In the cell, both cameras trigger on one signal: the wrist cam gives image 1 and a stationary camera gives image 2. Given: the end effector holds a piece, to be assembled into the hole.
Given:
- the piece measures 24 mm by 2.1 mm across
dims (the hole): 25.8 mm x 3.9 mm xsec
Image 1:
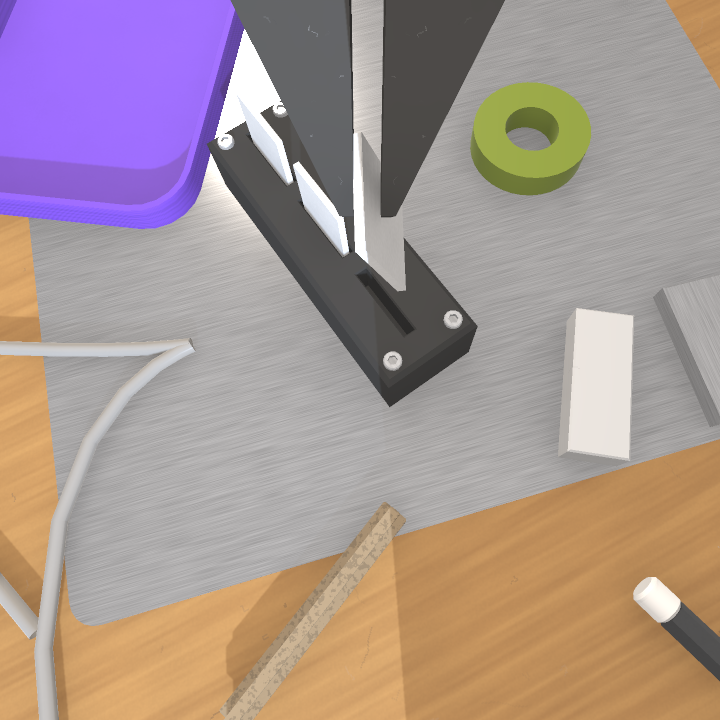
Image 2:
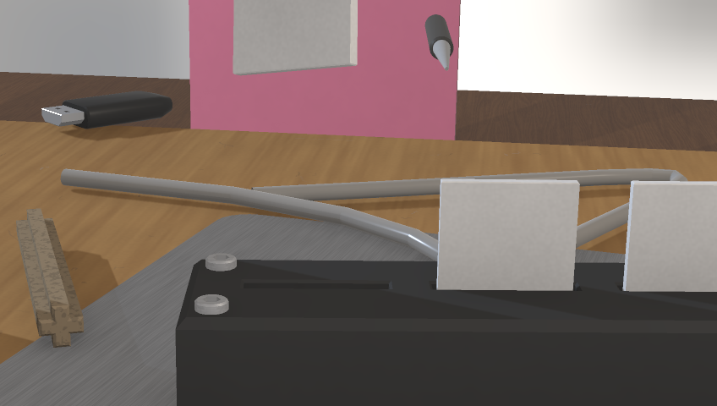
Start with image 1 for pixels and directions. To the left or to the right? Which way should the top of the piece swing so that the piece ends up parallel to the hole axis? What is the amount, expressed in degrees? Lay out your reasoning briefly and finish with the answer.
Bottom at (399, 243)
30 mm back along its center line: (361, 194)
If it were straight, that would be at (400, 165)
The difference has a component of 39.7 px to the left
At about 5.11 px/mm, that's 39.7 / 5.11 = 7.8 mm
Its top leans asin(7.8 / 30) = 15° that way, so its bottom points to the right
So: 15° right

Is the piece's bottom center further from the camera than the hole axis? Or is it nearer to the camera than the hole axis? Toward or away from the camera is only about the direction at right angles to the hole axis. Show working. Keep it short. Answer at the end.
Image 1: bottom at (399, 243), hole at (384, 301)
Image 2: bottom at (293, 70), hole at (316, 284)
Let g be the gap along the axis, d the offset away from image 1's camera, and s the offset to the right in image 1
s ≈ 4.5 mm
In image 1 it looks 13.8 mm out along the axis: 0.41 g + 0.91 d - 0.03 s = 13.8
In image 2 it looks 35.6 mm out along the axis: 0.94 g - 0.19 d - 0.27 s = 35.6
Solving: g = 38.7 mm, d = -2.1 mm
So: nearer

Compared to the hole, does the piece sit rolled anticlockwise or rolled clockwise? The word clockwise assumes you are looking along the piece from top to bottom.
clockwise

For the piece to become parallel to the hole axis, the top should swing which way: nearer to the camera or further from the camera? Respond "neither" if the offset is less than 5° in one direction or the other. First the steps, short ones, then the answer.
Bottom at (399, 243)
30 mm back along its center line: (361, 194)
If it were straight, that would be at (400, 165)
The difference has a component of 22.9 px nearer to the camera
At about 4.35 px/mm, that's 22.9 / 4.35 = 5.3 mm
Its top leans asin(5.3 / 30) = 10° that way, so its bottom points further from the camera
So: further
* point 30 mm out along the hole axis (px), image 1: (382, 253)
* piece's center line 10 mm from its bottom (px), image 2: (294, 10)
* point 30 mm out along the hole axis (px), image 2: (318, 117)
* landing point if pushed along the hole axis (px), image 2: (292, 288)
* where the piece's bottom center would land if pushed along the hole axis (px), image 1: (399, 306)

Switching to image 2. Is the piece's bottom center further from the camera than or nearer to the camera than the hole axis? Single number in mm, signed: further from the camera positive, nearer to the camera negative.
-2.5

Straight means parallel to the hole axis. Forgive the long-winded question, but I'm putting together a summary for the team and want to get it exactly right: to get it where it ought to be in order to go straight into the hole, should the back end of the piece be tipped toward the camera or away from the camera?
Toward

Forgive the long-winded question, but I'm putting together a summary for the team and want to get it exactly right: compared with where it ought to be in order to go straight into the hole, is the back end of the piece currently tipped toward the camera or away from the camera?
Away

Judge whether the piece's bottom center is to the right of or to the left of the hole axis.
left

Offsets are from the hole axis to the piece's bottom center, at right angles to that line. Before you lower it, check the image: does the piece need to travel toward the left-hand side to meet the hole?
No
